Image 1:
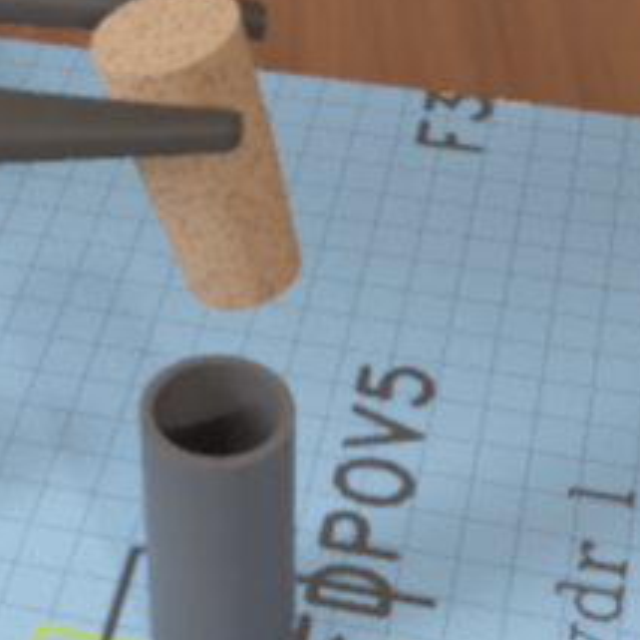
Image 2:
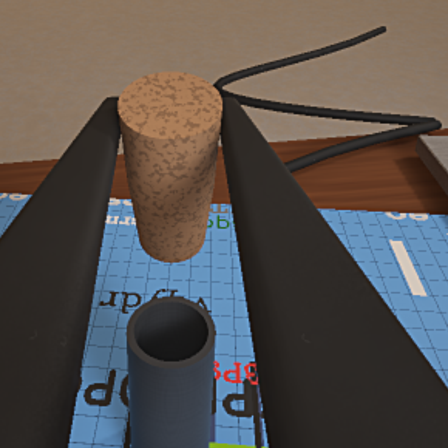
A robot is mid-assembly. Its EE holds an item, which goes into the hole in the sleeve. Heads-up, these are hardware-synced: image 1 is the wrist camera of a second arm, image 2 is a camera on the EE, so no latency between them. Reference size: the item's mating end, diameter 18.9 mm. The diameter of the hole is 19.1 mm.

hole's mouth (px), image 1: [217, 409]
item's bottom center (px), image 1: [245, 271]
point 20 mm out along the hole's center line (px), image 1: [214, 307]
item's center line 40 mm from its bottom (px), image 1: [166, 38]
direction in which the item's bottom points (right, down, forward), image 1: [0.31, 0.82, 0.48]
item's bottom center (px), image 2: [171, 234]
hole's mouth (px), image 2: [171, 329]
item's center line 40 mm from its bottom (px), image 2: [170, 108]
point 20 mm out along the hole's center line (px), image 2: [171, 270]
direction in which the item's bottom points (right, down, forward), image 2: [0.02, 0.76, 0.65]
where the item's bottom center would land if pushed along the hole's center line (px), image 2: [171, 316]
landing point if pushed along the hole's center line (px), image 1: [246, 412]

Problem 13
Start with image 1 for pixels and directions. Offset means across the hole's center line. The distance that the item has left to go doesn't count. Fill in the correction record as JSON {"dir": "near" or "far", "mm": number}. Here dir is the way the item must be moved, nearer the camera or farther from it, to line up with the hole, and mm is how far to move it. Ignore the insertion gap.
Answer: {"dir": "far", "mm": 0.7}

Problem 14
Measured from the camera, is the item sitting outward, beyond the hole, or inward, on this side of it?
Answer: Inward

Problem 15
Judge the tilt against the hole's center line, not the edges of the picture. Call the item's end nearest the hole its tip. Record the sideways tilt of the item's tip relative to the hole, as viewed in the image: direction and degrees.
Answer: Right, 14.1°

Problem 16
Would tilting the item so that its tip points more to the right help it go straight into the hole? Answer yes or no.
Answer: no

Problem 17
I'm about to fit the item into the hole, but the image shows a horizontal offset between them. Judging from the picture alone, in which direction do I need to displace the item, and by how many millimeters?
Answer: Left, 4.3 mm.

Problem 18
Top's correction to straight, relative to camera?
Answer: 3.2° toward the camera.

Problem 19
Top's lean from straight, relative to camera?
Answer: 3.2° away from the camera.

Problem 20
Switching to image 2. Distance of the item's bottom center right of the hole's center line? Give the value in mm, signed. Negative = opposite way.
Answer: 0.0
